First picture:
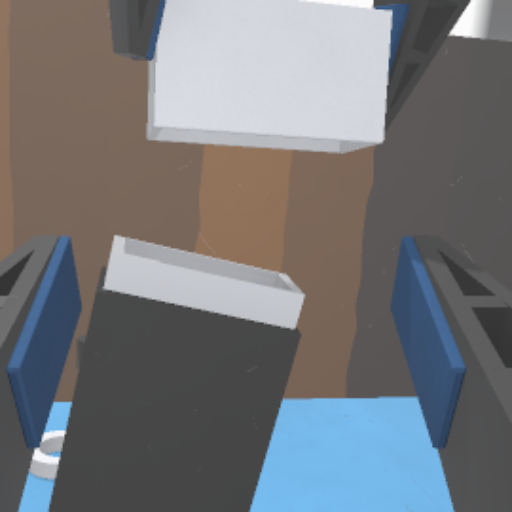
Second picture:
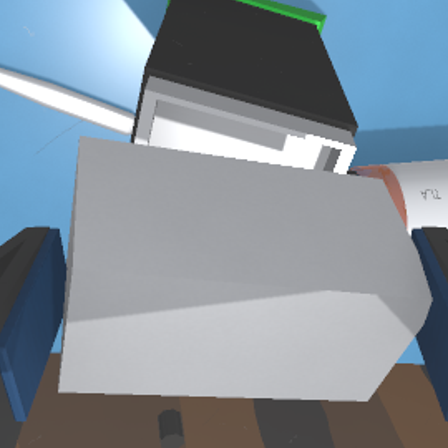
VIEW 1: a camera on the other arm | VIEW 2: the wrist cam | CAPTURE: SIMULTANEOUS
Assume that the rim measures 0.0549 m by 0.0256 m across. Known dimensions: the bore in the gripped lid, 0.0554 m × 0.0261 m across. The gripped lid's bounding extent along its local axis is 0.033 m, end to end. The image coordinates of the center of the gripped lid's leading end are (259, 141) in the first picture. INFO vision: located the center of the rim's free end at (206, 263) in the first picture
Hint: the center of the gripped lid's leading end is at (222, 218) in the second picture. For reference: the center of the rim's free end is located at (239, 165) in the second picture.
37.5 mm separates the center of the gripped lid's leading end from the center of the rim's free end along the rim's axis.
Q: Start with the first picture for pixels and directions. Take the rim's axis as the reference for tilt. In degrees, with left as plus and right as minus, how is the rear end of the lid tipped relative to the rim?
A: +12°

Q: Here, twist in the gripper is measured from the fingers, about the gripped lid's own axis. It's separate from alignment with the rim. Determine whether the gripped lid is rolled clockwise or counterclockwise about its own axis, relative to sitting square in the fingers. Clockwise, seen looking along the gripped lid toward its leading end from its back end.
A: clockwise

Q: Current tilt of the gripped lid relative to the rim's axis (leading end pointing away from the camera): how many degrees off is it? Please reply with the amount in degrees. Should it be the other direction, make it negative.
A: -7

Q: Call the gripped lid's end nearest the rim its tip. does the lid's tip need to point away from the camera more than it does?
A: yes

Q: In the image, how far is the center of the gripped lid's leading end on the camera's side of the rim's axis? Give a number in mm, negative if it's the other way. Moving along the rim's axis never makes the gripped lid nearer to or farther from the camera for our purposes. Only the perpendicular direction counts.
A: 3

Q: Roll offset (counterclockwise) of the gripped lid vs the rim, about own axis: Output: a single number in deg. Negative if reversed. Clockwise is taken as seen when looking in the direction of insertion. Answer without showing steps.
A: 1
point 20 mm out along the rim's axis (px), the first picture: (223, 197)
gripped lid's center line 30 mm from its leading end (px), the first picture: (264, 28)
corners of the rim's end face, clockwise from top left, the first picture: (114, 234), (285, 274), (305, 294), (111, 251)
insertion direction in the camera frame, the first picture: [-0.25, 0.94, 0.22]
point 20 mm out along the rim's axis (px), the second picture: (239, 202)
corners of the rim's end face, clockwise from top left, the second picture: (144, 89), (356, 147), (321, 230), (126, 181)
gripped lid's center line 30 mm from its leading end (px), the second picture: (243, 332)
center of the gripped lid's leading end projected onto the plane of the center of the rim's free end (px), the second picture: (224, 144)
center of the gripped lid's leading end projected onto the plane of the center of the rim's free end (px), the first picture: (225, 271)

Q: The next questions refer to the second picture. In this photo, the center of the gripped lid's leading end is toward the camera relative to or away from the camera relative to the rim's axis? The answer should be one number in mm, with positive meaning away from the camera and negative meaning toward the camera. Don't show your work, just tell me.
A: -6

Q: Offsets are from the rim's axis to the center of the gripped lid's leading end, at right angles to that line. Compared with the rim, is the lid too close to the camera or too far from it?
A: Too close
